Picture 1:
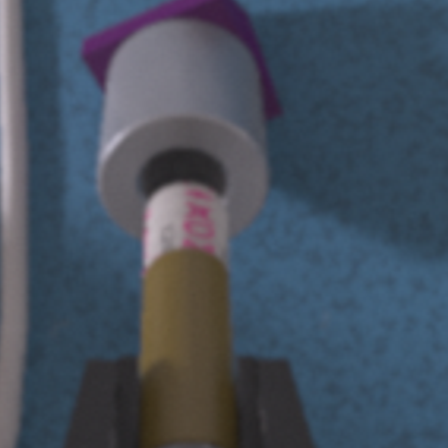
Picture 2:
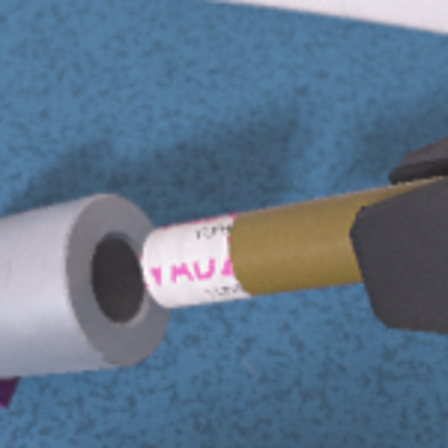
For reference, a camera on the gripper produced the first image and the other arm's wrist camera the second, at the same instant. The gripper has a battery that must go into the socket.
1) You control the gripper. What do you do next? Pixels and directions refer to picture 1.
It's lined up and straight, so guide it straight in.
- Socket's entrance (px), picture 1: [183, 185]
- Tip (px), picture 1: [186, 214]
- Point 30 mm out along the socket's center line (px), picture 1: [184, 337]
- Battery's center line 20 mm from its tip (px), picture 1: [187, 316]
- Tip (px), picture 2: [164, 268]
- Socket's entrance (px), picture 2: [122, 279]
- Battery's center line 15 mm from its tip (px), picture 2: [263, 252]
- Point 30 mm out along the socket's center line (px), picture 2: [321, 248]
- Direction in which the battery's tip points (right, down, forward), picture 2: [-0.76, 0.09, 0.64]
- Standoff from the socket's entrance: 7.0 mm
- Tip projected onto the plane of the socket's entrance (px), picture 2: [122, 275]
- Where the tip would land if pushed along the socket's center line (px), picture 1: [186, 183]
